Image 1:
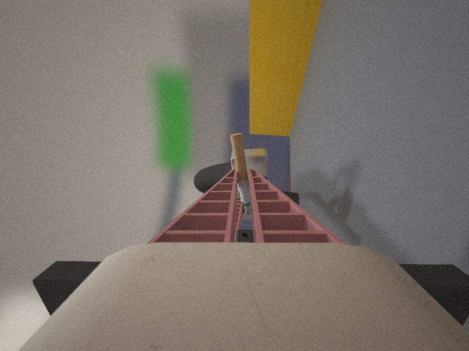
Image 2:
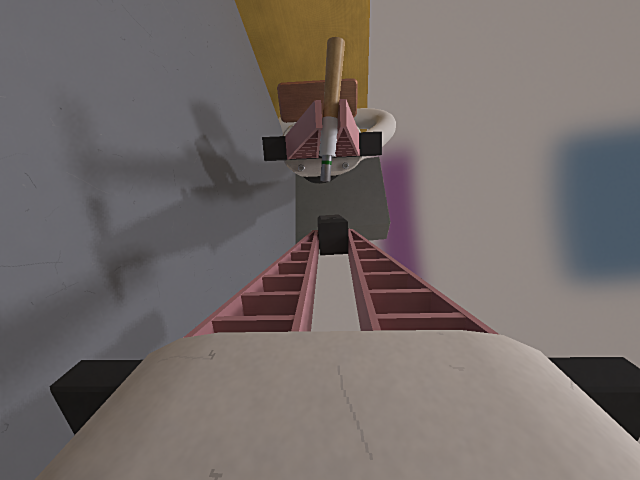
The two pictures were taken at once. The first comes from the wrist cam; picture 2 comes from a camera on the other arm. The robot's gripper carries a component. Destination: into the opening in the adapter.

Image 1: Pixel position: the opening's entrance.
(245, 234)

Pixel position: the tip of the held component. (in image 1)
(248, 213)

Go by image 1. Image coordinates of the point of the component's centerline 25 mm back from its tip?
(243, 180)

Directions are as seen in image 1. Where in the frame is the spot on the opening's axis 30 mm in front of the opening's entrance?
(244, 197)

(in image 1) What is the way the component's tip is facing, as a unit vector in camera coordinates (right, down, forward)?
[0.16, 0.92, 0.35]

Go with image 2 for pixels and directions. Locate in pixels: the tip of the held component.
(325, 181)

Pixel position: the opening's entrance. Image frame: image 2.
(331, 217)

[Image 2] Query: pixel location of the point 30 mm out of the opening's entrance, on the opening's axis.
(328, 150)

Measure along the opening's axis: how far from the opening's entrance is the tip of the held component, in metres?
0.0166 m

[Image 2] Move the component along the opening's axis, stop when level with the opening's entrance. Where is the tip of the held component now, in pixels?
(326, 218)

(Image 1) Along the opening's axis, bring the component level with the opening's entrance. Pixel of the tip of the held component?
(248, 232)

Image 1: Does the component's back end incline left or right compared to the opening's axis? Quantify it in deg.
7.4° left

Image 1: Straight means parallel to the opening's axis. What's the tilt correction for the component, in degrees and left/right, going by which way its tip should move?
7.4° left

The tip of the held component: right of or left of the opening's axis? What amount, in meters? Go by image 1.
0.0022 m right

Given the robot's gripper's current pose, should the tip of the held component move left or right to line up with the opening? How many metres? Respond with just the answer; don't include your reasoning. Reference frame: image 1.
0.0022 m left

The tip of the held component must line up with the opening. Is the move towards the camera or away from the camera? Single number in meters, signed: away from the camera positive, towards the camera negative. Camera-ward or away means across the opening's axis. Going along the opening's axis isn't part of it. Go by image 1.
-0.0024

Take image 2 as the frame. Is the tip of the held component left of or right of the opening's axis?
left

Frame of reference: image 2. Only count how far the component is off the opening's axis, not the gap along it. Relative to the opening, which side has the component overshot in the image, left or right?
Left

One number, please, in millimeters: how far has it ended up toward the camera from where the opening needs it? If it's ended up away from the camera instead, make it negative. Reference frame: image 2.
+2.4 mm

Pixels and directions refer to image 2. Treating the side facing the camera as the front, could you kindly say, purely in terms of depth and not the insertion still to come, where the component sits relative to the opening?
In front of it
